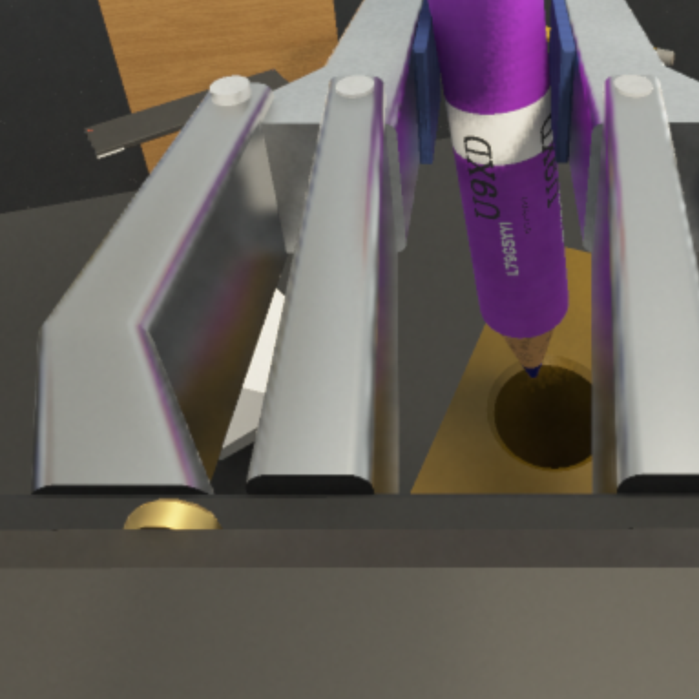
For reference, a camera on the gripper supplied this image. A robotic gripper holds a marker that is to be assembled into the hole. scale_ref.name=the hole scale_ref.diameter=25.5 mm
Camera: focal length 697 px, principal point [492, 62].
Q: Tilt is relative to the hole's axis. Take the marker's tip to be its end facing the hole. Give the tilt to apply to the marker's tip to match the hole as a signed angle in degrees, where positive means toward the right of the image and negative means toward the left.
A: -6°
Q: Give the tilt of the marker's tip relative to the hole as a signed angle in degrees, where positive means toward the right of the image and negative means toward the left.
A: +6°
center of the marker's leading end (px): [533, 374]
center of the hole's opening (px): [550, 408]
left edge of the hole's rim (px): [494, 403]
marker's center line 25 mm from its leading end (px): [522, 291]
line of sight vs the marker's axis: 38°
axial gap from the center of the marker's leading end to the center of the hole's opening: 11 mm
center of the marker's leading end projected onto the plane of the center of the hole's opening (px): [532, 405]
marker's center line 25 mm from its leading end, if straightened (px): [536, 291]
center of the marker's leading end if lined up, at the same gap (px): [552, 377]
